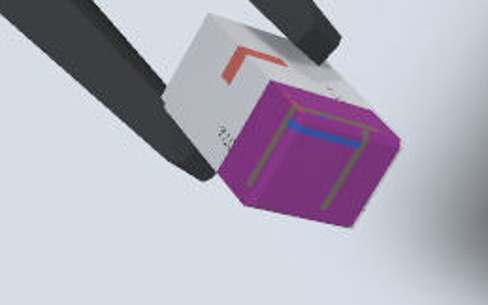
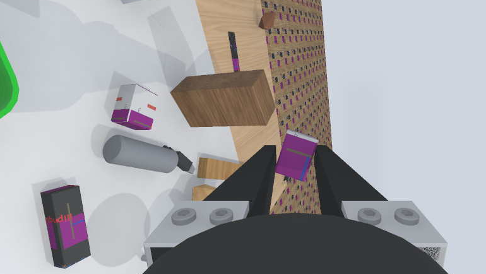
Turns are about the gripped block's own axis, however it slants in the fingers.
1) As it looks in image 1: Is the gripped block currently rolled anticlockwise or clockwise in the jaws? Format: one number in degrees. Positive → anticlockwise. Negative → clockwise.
18
